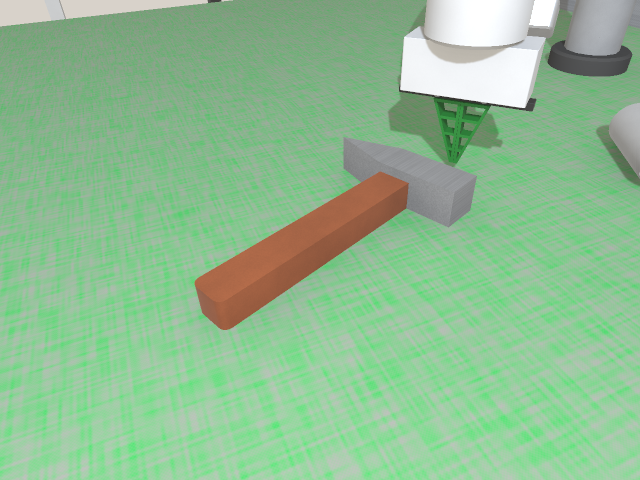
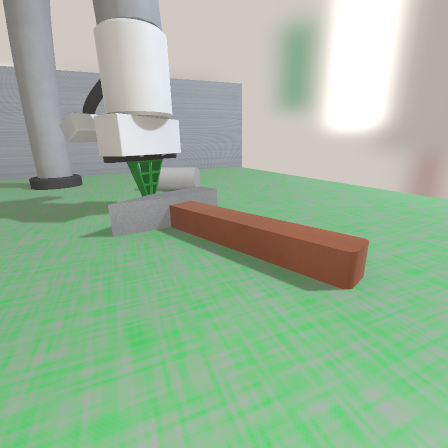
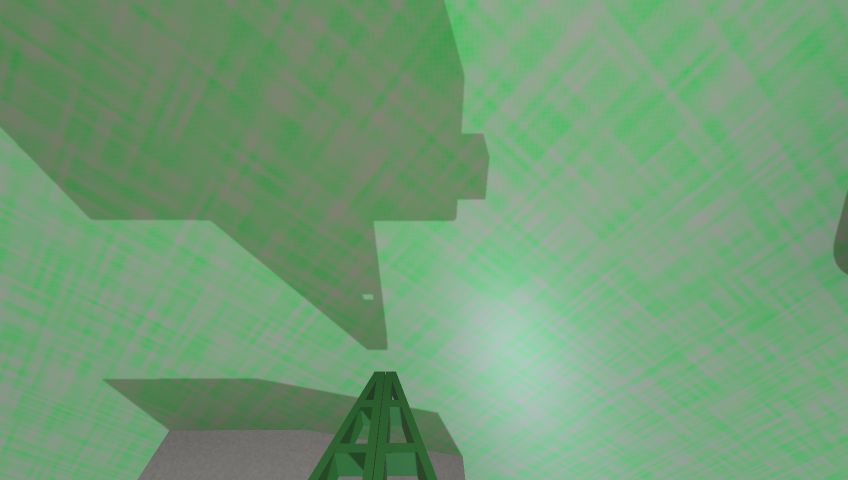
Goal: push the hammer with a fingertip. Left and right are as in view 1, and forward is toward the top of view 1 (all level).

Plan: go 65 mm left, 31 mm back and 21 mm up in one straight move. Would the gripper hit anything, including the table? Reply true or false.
true
